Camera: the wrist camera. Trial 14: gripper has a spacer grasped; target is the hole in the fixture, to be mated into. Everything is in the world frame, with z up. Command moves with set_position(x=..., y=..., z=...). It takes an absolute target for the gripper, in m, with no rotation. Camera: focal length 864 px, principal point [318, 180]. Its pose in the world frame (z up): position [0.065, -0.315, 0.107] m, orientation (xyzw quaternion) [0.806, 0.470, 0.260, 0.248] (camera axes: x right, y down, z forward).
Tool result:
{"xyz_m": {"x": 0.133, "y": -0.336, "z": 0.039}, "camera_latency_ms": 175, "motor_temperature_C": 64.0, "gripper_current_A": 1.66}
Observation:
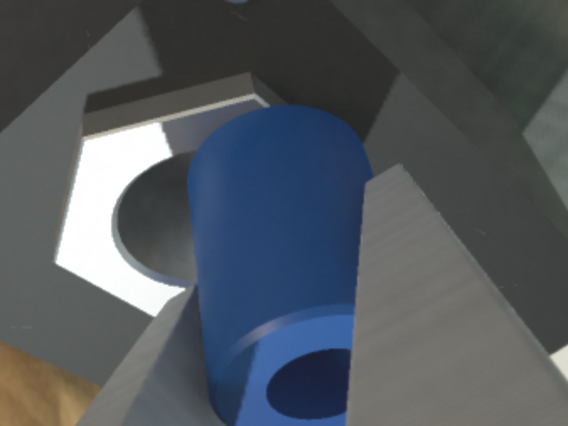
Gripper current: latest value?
1.66 A
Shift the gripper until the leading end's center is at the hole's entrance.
set_position(x=0.135, y=-0.347, z=0.039)
